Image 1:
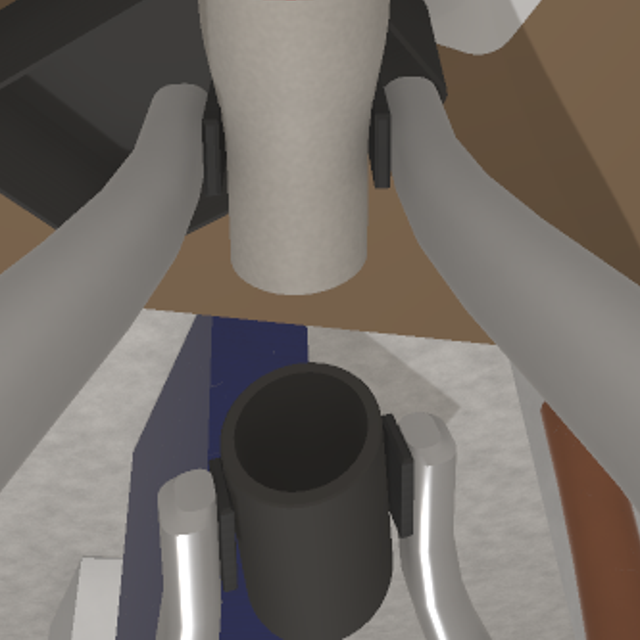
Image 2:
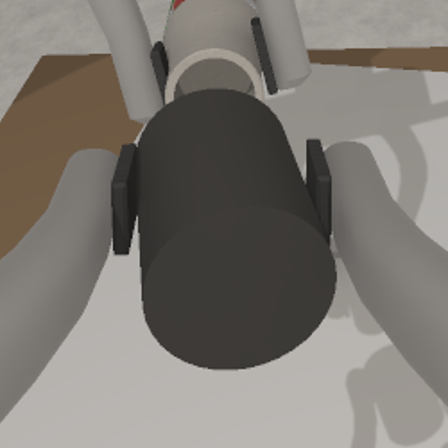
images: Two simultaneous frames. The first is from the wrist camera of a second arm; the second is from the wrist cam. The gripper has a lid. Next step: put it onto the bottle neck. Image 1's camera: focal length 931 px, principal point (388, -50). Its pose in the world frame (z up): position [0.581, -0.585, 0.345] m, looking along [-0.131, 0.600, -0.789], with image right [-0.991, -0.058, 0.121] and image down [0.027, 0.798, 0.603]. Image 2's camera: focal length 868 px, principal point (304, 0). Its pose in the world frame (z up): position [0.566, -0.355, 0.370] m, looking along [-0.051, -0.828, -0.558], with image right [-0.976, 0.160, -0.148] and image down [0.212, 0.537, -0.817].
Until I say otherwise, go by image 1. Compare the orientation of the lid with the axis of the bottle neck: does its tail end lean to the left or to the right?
Right

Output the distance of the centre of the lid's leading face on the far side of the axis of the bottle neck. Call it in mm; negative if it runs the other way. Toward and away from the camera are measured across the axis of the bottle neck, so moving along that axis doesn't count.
0

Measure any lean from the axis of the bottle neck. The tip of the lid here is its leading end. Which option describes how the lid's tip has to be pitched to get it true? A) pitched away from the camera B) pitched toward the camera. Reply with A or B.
A

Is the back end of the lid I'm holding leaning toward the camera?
No.
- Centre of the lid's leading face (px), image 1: (301, 428)
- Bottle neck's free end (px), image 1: (299, 253)
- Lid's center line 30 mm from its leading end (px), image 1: (319, 559)
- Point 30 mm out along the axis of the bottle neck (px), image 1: (302, 438)
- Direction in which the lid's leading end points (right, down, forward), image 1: [-0.05, -0.90, -0.43]
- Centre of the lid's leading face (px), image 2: (212, 156)
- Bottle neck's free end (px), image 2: (214, 97)
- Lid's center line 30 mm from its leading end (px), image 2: (240, 284)
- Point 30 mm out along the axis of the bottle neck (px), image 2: (213, 161)
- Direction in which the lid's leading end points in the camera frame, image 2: [-0.21, -0.33, 0.92]
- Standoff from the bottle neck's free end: 28 mm
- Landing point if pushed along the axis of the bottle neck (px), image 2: (213, 97)
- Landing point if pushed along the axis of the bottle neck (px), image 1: (298, 254)
